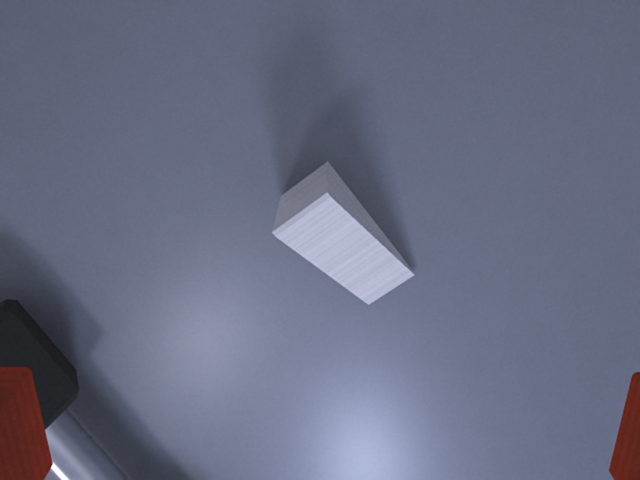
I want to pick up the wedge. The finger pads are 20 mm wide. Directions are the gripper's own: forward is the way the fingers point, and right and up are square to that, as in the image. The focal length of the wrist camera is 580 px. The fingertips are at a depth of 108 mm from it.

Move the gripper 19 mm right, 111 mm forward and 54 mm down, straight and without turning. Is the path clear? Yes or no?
Yes

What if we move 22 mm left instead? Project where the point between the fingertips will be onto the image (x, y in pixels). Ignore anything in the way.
(213, 419)
